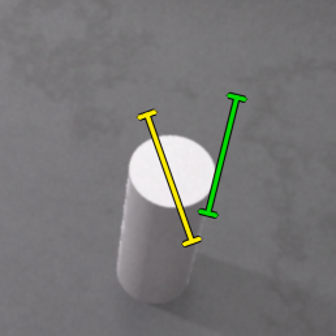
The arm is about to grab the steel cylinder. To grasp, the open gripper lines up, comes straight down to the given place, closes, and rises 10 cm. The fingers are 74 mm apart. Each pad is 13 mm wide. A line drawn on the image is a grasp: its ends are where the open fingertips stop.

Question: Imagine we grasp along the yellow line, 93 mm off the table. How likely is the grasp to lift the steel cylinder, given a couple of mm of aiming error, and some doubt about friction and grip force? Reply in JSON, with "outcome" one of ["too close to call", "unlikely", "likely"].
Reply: {"outcome": "likely"}
